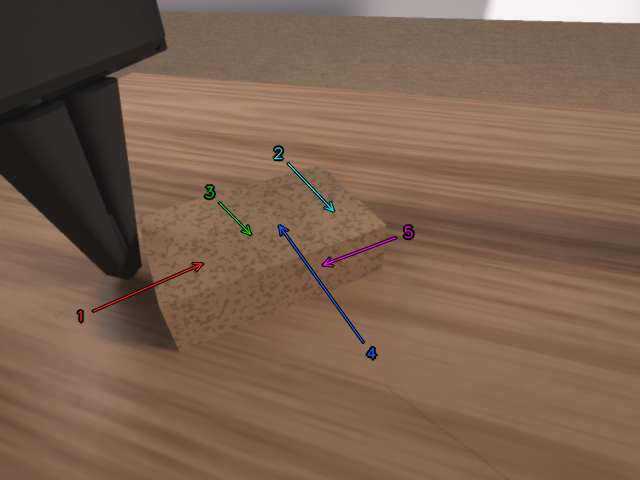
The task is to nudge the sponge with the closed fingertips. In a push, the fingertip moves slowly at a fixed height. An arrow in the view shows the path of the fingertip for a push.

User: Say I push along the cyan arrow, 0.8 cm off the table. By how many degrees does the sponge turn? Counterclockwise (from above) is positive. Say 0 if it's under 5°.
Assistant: -21
